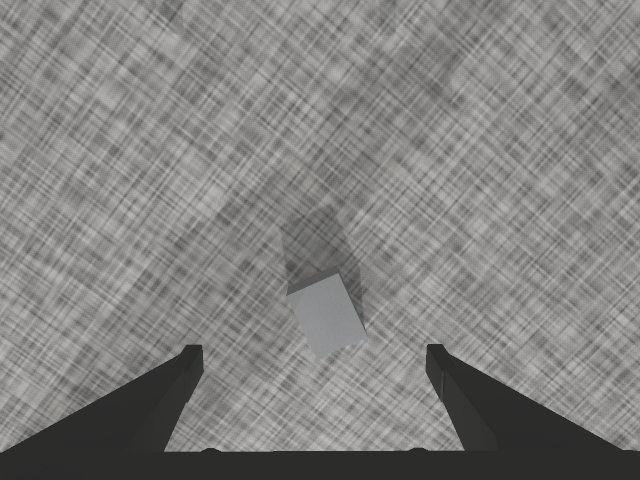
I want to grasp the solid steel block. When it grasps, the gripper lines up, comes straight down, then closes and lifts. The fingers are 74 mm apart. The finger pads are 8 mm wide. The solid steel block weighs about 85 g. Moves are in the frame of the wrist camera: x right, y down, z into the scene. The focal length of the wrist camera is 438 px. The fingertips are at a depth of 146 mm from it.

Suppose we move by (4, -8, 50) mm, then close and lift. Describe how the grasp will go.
It's held firmly, and lifts cleanly.
